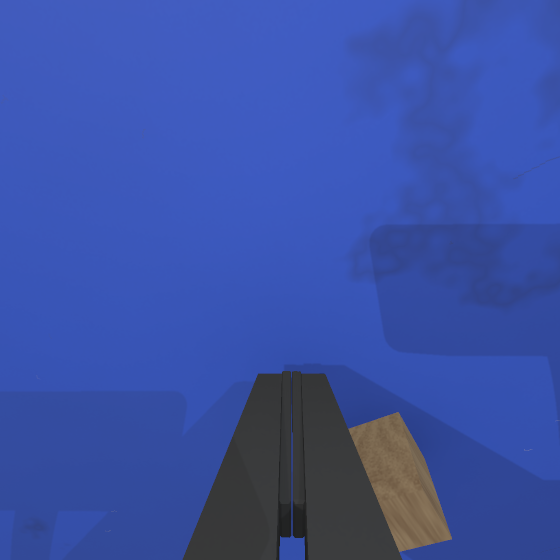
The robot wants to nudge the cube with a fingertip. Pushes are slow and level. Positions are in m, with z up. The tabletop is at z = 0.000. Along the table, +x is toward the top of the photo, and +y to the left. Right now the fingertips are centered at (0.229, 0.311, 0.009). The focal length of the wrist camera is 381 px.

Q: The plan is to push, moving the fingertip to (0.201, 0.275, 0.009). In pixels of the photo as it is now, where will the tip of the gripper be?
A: (412, 459)

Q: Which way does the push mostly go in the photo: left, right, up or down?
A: right

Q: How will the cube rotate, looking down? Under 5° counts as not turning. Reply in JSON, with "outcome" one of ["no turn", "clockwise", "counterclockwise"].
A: {"outcome": "clockwise"}

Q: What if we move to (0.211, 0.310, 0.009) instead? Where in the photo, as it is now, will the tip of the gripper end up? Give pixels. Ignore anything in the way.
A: (295, 433)
